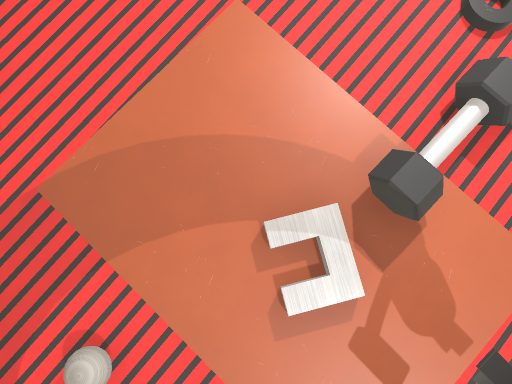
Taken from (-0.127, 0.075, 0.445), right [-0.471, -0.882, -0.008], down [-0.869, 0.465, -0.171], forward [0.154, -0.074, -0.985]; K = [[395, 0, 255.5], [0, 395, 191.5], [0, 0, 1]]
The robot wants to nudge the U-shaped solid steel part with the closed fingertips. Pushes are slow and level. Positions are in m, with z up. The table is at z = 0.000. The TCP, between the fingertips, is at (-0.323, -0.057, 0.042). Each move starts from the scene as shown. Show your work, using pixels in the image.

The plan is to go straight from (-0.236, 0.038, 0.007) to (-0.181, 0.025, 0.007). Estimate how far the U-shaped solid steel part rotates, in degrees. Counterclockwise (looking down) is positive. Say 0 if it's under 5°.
Center of mass: (317, 256)
Path: (338, 335) to (324, 282)
The line of the push goes through the center of mass.
That leaves almost no lever to turn it.
Answer: 0

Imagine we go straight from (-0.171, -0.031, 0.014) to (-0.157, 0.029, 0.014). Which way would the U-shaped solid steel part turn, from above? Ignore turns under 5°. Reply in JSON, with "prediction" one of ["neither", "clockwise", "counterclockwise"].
Center of mass: (317, 256)
Path: (365, 249) to (310, 264)
Looking along the push, its line passes 0.006 m left of the center of mass.
Pushing on the left turns it clockwise.
Answer: {"prediction": "clockwise"}
